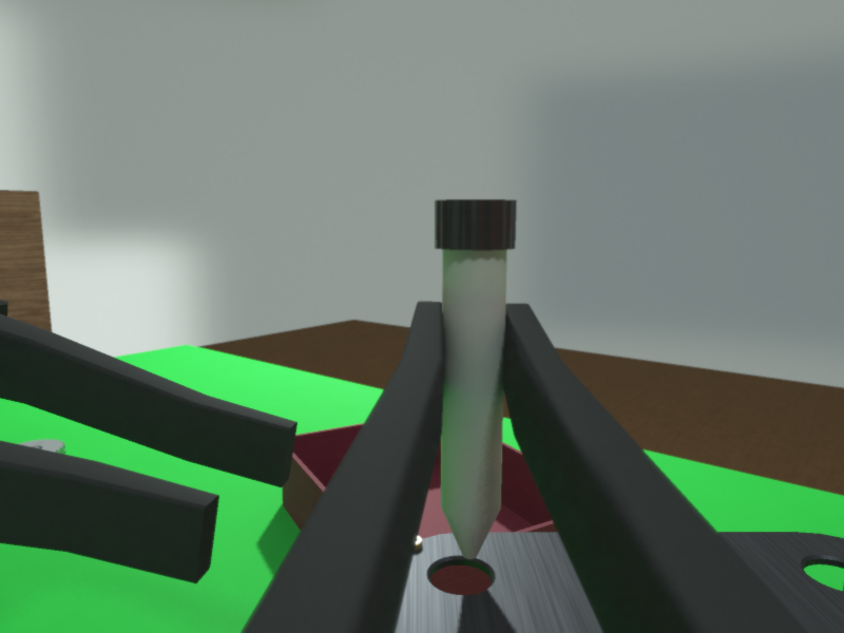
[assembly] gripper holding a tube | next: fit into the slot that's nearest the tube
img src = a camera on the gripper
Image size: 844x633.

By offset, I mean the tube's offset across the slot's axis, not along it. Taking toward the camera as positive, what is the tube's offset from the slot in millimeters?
-3.0 mm

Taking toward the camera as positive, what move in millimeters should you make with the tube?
3.0 mm

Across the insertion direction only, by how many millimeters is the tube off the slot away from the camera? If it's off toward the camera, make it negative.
+3.0 mm

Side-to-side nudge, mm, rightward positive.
-1.7 mm

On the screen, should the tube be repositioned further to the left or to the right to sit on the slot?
It should be repositioned further to the left.
